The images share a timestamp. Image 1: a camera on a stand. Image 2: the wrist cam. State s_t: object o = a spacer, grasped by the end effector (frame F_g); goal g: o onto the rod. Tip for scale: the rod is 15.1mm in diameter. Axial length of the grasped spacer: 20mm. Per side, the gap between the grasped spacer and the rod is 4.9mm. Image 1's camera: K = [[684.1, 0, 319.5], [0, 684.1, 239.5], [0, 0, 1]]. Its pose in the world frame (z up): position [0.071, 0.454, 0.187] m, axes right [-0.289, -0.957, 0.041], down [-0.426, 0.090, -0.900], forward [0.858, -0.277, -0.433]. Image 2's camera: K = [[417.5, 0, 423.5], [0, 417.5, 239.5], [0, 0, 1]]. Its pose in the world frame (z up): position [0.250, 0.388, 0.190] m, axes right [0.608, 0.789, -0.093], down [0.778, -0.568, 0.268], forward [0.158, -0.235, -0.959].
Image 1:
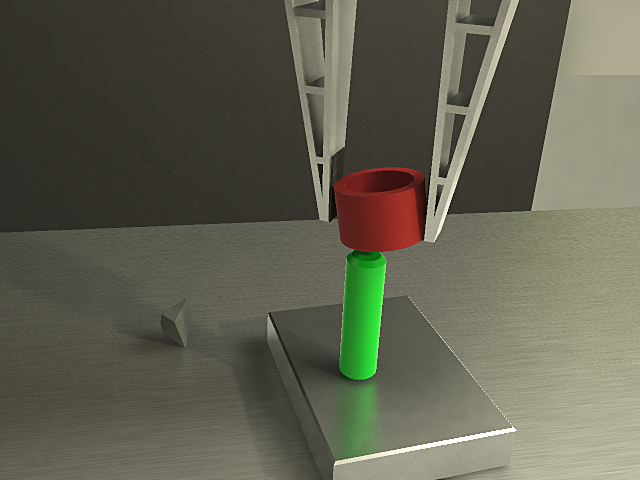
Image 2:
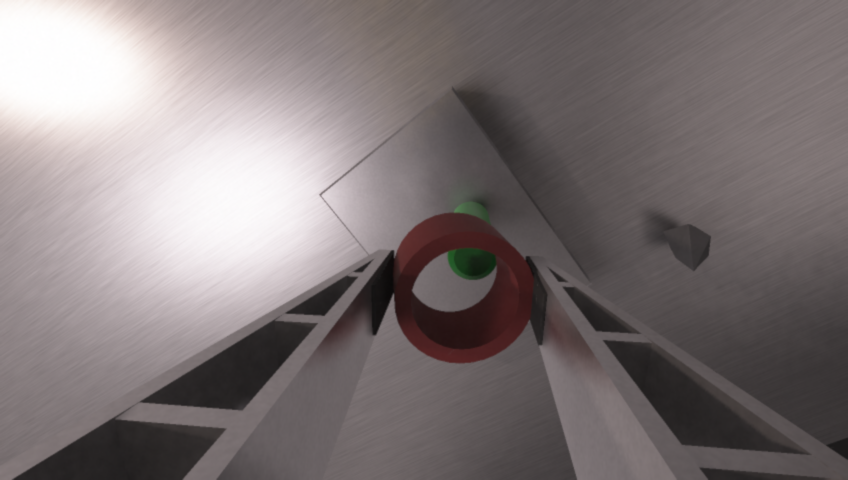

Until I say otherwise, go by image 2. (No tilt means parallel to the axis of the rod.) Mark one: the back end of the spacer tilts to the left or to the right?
right
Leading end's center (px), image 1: (383, 234)
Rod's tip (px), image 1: (366, 254)
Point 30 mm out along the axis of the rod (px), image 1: (372, 179)
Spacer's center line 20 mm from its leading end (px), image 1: (378, 182)
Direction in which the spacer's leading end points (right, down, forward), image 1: [0.12, 0.92, 0.37]
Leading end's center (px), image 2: (452, 270)
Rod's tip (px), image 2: (472, 258)
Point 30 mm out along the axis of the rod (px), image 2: (475, 300)
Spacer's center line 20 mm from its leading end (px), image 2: (465, 299)
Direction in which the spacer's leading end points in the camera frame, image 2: [-0.08, -0.27, 0.96]
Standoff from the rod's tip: 9.3 mm
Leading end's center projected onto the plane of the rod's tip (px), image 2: (453, 259)
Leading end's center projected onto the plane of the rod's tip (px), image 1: (381, 256)
